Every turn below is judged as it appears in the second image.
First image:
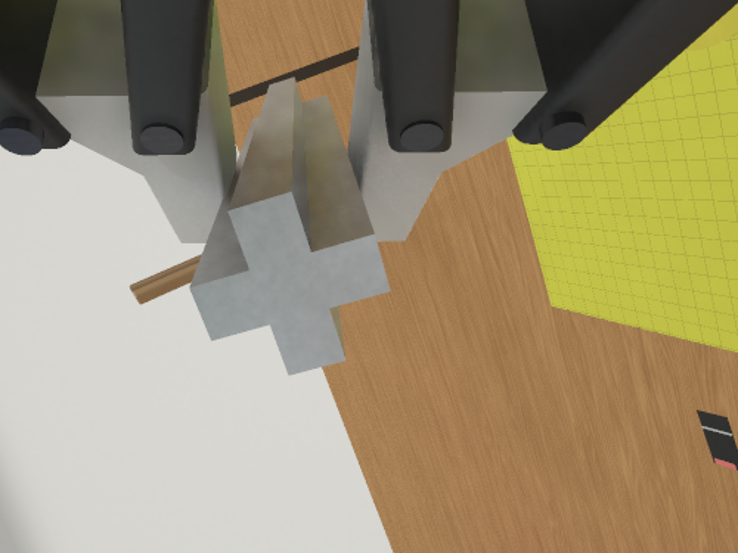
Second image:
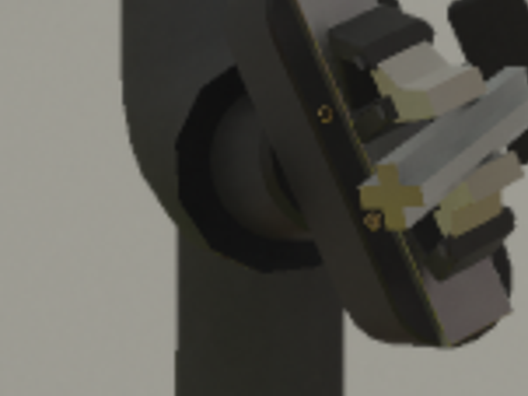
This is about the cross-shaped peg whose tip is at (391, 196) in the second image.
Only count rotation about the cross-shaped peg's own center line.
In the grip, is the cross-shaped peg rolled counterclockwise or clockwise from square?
Clockwise
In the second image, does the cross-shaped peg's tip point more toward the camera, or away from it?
Toward
